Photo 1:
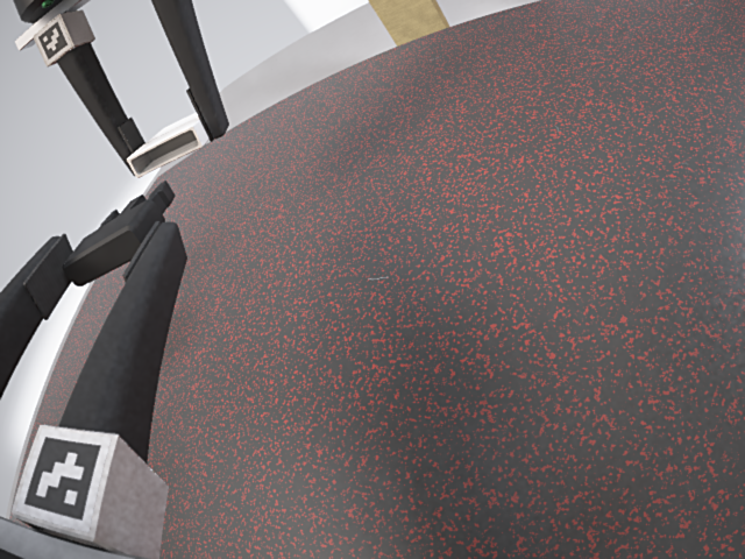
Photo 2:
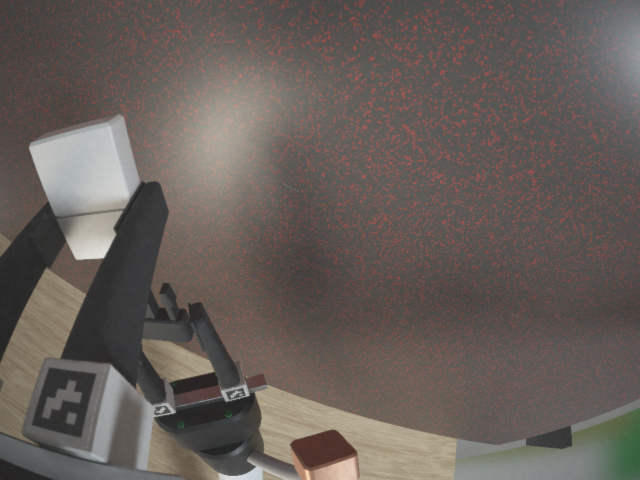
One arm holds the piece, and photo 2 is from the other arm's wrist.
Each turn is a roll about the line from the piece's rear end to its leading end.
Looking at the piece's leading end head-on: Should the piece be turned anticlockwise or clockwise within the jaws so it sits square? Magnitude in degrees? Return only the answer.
19 degrees anticlockwise
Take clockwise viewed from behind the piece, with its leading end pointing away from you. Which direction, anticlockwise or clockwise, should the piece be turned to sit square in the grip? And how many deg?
19 degrees clockwise
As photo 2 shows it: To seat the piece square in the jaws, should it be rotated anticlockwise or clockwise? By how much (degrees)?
19 degrees anticlockwise
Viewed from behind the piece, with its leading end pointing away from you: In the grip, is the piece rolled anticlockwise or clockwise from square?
anticlockwise
